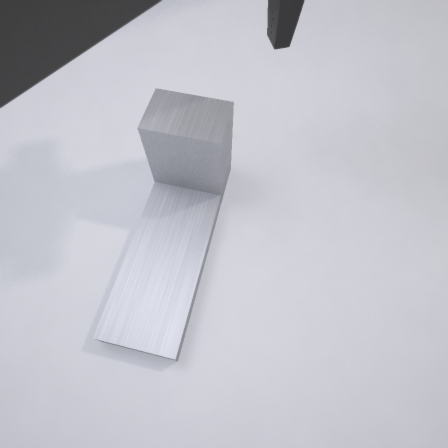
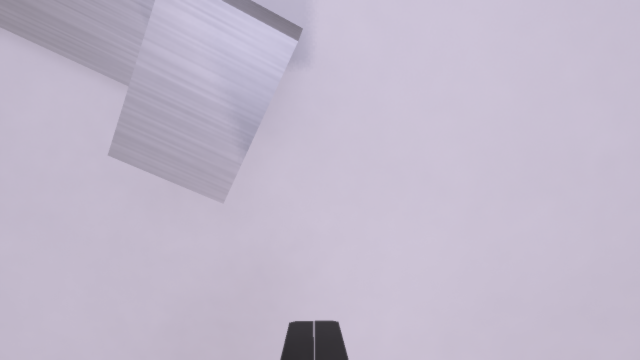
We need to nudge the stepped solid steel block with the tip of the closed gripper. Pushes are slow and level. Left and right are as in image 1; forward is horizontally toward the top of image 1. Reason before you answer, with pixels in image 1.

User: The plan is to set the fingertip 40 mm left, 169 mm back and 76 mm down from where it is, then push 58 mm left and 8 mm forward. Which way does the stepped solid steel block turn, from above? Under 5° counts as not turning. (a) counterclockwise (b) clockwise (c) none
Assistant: Center of mass: (181, 193)
Path: (209, 357) to (108, 343)
Looking along the push, its line passes 96 mm left of the center of mass.
Pushing on the left turns it clockwise.
Answer: b
